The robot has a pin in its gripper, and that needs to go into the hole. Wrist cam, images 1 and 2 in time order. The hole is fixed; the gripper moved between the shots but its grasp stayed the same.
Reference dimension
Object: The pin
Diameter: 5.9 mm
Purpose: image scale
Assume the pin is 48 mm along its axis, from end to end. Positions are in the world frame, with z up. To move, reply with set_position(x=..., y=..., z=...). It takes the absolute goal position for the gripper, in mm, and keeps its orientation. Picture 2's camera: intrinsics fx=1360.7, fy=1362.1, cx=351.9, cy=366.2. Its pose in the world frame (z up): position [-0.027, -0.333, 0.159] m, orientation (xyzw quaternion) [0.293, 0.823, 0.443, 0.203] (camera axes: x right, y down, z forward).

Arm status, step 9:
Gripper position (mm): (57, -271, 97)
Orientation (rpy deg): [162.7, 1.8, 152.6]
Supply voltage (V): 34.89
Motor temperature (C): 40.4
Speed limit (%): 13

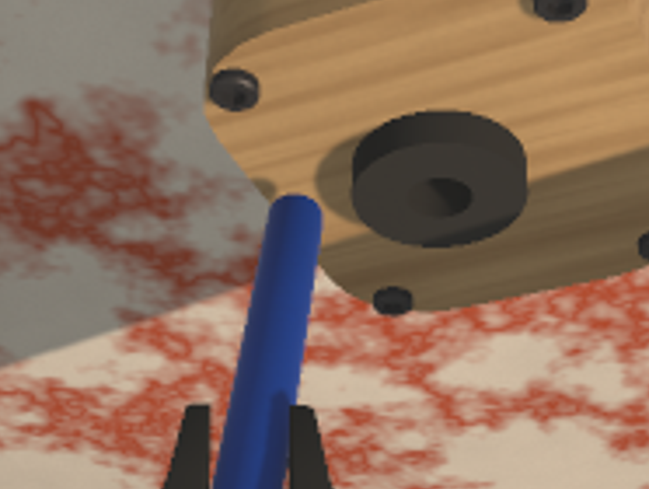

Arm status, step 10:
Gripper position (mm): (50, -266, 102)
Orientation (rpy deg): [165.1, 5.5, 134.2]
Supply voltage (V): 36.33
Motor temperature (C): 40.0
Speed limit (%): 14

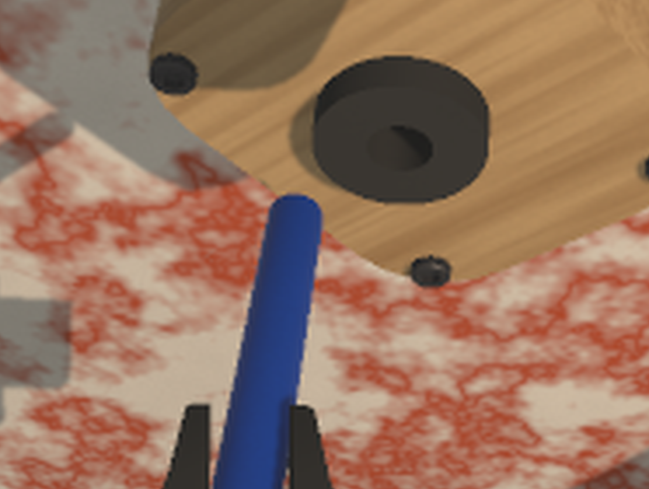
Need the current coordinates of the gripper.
(50, -266, 102)
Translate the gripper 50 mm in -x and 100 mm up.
set_position(x=0, y=-266, z=202)
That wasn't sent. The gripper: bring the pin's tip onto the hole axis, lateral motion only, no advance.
set_position(x=39, y=-263, z=102)
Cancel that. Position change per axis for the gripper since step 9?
(-7, 5, 5)
